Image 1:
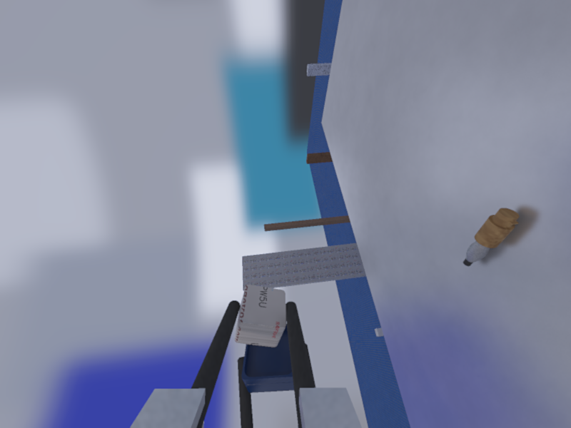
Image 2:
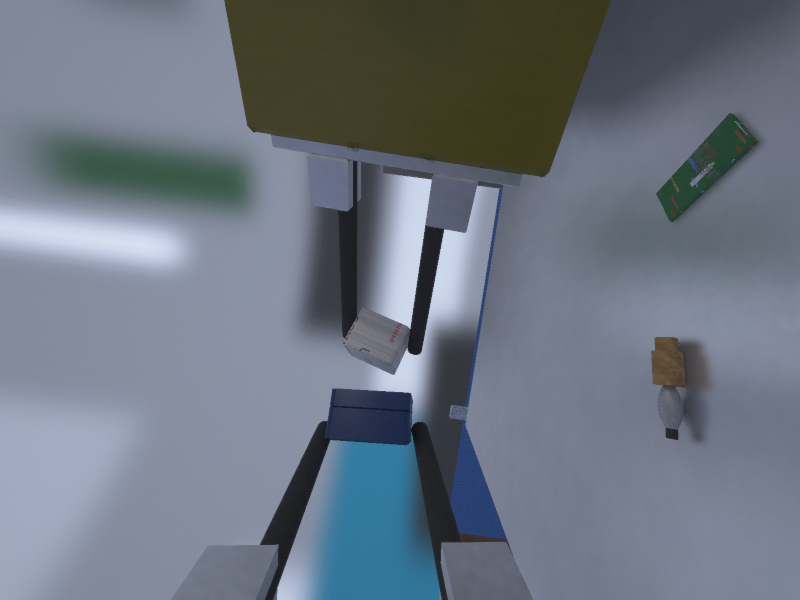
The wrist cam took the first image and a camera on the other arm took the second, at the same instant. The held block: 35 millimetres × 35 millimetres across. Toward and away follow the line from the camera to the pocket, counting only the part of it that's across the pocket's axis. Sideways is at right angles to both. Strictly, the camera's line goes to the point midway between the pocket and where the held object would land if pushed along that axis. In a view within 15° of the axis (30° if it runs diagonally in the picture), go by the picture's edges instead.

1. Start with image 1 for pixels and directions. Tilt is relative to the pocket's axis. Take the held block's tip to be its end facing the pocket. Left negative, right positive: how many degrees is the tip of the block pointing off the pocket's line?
-20°

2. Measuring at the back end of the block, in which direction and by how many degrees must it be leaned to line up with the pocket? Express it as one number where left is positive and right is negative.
+20°

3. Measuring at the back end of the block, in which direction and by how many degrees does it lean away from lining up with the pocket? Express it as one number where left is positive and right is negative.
-20°

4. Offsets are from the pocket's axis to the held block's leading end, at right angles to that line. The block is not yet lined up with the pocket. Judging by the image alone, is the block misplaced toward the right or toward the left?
Toward the left

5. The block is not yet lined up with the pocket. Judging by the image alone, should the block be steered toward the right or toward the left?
Toward the right

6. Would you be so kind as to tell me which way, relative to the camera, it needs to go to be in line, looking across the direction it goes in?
Toward the camera
